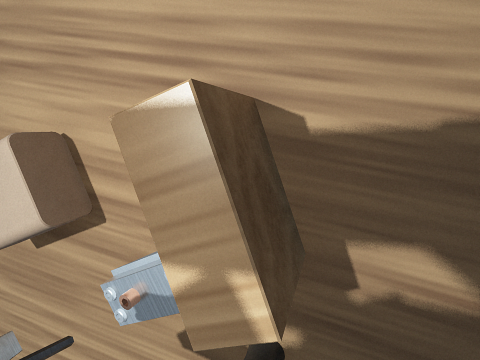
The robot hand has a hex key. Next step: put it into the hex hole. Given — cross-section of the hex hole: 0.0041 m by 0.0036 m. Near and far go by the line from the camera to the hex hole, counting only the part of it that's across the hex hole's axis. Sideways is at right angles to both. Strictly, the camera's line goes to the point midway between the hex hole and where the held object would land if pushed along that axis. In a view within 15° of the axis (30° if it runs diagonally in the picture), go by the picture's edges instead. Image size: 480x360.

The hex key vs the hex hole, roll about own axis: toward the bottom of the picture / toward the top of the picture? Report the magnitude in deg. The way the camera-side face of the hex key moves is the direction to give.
Can't tell exactly from this view: probably between 14° up and 31° down. A closer look or another angle would help.
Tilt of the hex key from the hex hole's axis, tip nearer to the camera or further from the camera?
further
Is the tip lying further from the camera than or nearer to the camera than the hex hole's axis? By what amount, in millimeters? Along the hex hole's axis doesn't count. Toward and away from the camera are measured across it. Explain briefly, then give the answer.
Tip at [70, 340], hex hole at [125, 302]
Gap along the axis ≈ 23.6 mm
Pushed straight in, it lands at [120, 303]
Its miss has a component of 4.3 px further from the camera
Scale that way ≈ 1.4 px/mm
Offset = 4.3 / 1.4 = 3.1 mm
So: 3.1 mm further
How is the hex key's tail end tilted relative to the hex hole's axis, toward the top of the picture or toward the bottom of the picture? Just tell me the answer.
up
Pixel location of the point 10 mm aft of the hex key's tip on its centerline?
[48, 351]
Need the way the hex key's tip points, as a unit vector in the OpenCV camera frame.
[0.21, 0.12, 0.97]
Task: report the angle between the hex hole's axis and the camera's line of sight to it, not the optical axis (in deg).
58
